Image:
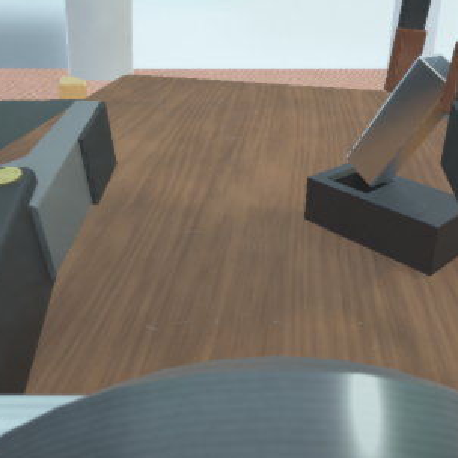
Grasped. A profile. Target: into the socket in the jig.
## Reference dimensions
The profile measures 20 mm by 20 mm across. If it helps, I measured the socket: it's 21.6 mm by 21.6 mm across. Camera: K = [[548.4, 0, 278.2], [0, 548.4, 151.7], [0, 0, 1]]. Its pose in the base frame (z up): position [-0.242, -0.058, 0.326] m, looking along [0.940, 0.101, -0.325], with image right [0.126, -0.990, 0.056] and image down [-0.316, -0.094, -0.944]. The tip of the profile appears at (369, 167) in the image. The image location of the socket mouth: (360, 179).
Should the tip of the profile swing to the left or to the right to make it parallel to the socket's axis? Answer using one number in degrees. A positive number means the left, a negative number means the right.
-25
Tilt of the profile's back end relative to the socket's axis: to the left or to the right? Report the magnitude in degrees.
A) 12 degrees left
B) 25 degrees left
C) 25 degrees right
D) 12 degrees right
C
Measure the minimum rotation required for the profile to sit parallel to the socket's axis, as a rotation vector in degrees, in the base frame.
[-24, 18, 0]
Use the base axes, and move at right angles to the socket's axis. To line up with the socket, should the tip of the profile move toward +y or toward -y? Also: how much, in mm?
+y, 3.6 mm
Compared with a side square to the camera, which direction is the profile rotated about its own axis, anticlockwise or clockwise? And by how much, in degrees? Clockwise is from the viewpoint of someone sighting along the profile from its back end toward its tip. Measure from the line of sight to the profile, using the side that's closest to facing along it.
Clockwise, 19 degrees
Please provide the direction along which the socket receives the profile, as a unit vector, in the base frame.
[0.00, 0.00, -1.00]
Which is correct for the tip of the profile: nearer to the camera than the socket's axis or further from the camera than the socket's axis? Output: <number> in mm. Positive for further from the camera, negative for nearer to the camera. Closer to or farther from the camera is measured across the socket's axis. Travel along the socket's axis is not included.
-2.4
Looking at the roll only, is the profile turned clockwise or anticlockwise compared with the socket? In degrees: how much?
Clockwise, 1 degree
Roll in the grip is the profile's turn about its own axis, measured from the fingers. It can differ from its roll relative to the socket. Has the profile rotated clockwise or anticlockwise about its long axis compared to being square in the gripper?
Anticlockwise
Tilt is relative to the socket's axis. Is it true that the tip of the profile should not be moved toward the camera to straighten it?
No
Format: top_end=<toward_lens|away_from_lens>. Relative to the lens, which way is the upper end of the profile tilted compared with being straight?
top_end=toward_lens
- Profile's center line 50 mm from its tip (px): (427, 93)
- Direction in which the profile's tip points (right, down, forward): [-0.41, 0.68, 0.61]
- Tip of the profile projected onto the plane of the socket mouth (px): (367, 182)
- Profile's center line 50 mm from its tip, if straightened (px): (381, 67)
